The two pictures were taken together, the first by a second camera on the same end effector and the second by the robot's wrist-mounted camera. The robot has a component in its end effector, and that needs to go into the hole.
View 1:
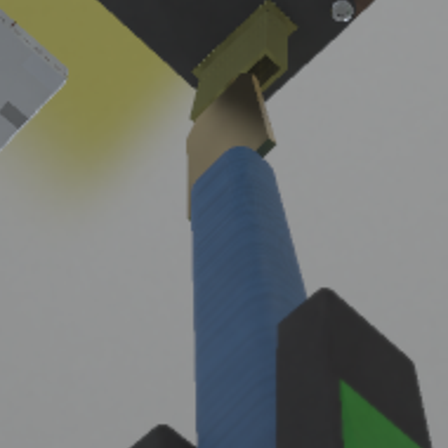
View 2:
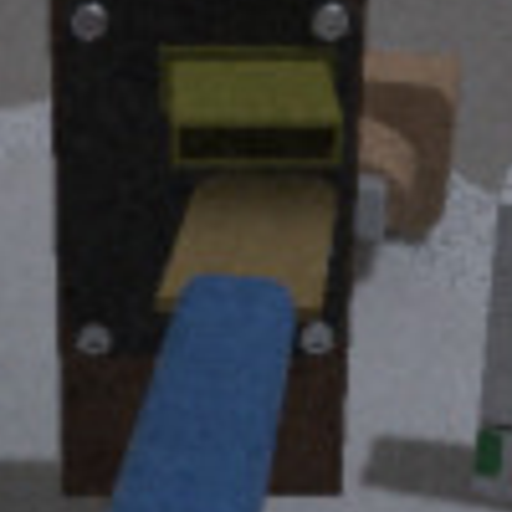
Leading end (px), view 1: [220, 97]
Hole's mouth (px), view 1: [238, 93]
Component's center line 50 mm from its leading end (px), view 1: [232, 183]
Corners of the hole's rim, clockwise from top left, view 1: [196, 118], [265, 54], [281, 68], [211, 132]
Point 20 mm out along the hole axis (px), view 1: [233, 129]
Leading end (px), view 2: [271, 176]
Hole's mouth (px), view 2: [257, 143]
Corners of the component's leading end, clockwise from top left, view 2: [221, 170], [321, 176], [320, 182], [221, 176]
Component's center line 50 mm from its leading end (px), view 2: [237, 312]
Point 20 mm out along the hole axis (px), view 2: [265, 191]
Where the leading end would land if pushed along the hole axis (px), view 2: [269, 164]
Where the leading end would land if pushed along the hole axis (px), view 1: [221, 89]
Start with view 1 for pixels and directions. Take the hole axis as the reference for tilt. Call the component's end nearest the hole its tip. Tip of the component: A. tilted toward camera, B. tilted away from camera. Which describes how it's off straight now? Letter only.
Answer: B
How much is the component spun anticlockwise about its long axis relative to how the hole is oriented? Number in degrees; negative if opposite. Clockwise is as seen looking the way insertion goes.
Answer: 0
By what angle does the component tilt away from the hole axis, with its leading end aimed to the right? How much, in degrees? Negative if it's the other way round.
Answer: -6
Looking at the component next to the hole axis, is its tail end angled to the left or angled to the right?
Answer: Right
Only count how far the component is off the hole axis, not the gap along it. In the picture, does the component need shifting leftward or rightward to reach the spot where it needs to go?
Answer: It needs shifting rightward.
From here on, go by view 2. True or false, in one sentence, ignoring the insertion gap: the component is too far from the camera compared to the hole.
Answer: True, it is too far from the camera.
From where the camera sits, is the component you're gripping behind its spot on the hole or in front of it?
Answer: Behind
